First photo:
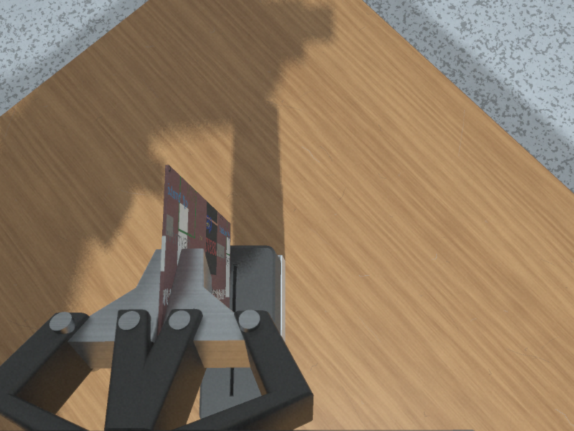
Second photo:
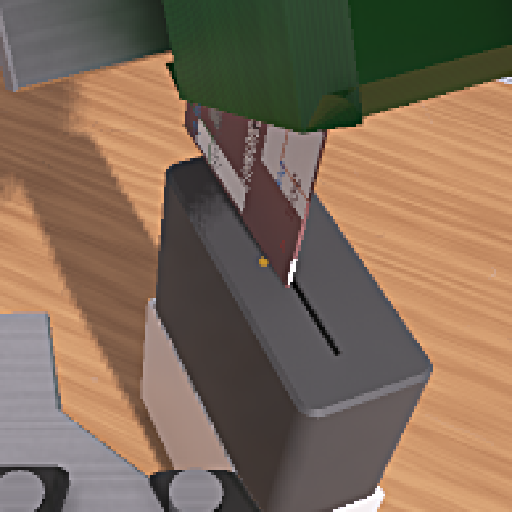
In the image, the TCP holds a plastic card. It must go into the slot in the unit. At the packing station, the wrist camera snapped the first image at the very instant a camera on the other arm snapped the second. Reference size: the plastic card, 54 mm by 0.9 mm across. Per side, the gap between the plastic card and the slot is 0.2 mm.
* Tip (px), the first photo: (228, 284)
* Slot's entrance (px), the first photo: (233, 328)
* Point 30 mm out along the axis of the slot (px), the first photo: (219, 336)
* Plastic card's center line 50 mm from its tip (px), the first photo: (200, 281)
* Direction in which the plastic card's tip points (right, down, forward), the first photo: [0.03, 0.19, 0.98]
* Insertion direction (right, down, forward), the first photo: [0.03, 0.19, 0.98]
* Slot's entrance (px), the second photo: (278, 257)
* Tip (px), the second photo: (233, 201)
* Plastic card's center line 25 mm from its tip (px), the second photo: (245, 124)
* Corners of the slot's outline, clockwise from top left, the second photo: (226, 178), (231, 176), (338, 348), (332, 350)
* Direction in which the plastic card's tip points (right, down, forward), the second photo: [-0.03, 0.64, 0.76]
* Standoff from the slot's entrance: 0 mm
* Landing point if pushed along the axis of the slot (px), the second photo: (233, 202)
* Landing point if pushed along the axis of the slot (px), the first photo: (229, 284)
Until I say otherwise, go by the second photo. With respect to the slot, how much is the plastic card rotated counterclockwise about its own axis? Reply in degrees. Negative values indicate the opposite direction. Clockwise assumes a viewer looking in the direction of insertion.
0.8
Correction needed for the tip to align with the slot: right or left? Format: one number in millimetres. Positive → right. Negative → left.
12
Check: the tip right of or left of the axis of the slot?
Left
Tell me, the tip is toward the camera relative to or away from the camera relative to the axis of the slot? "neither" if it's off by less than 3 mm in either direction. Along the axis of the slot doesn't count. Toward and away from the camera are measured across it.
Away
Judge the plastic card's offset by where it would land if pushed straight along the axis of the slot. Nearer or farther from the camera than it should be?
farther
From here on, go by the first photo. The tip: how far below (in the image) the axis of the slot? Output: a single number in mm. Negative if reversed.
-19
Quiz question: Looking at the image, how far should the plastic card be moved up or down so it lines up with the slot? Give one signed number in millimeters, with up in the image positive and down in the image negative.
-19 mm
